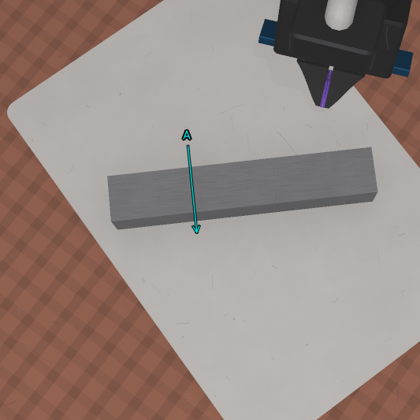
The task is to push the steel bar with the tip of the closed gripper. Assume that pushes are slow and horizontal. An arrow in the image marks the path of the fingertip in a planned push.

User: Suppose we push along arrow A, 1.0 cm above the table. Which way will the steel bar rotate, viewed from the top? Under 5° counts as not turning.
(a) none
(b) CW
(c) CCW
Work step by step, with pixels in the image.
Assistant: The push goes from (187, 145) to (196, 232).
In the image, it goes mostly down.
The center of mass is at (242, 189).
The push's line passes left of the center of mass.
Pushing down, left of the center of mass, turns it counterclockwise.
Answer: c
